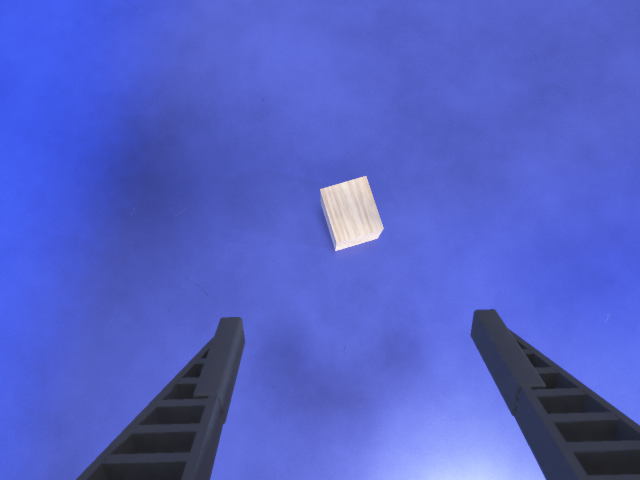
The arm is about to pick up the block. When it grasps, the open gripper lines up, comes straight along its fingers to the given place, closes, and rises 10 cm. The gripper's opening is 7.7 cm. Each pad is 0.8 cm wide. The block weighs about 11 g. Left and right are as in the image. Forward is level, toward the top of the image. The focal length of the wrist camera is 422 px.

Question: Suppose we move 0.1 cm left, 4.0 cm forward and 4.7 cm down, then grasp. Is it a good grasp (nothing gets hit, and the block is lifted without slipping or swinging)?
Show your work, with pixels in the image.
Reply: Open fingertips: (263, 239) and (429, 234)
Their height above the table: 3.5 cm
Way in: clear.
Between the pads: nothing. They close 0.7 cm short of it.
Answer: No
